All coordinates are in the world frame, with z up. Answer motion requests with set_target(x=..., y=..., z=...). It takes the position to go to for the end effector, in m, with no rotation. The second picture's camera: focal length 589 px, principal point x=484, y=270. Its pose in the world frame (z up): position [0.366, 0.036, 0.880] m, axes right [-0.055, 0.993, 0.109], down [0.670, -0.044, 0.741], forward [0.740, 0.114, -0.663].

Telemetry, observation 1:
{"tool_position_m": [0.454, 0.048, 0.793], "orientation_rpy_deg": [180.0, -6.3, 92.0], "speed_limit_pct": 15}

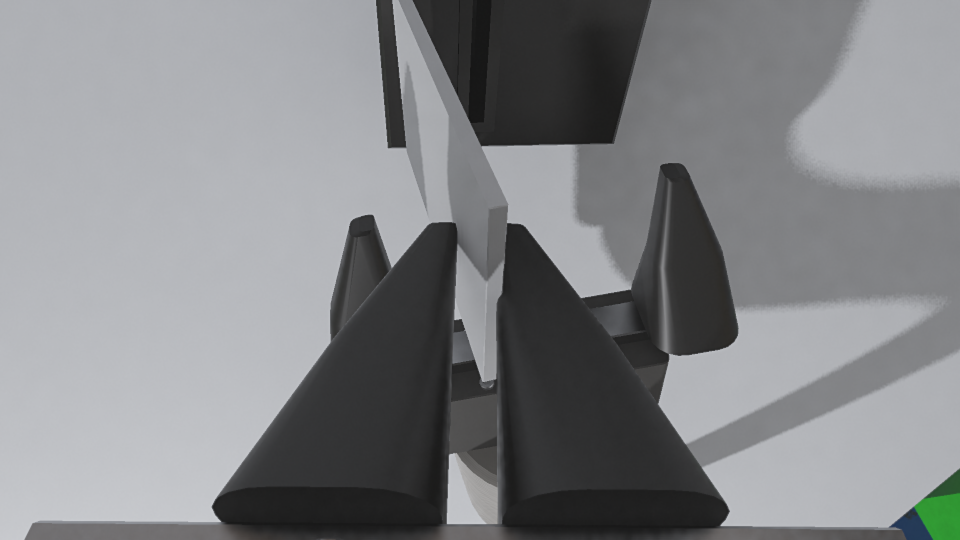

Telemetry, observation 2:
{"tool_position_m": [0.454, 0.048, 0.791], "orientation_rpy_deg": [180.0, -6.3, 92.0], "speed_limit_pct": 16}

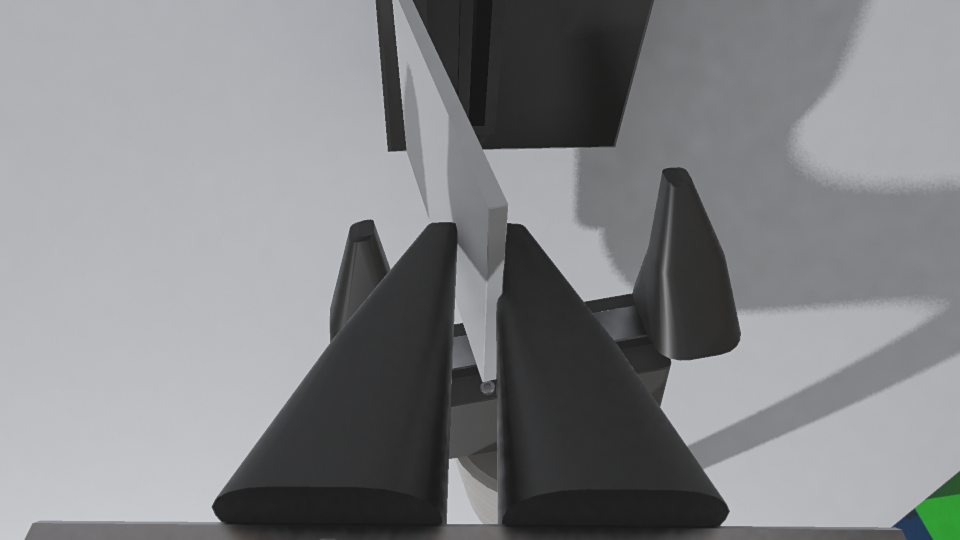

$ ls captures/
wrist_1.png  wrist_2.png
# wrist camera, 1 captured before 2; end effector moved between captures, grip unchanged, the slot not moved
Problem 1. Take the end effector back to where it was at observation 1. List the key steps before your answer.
Now at [0.454, 0.048, 0.791]
Move by [0.000, 0.000, 0.002]
x: 0.454 + 0.000 = 0.454
y: 0.048 + 0.000 = 0.048
z: 0.791 + 0.002 = 0.793
Answer: set_target(x=0.454, y=0.048, z=0.793)
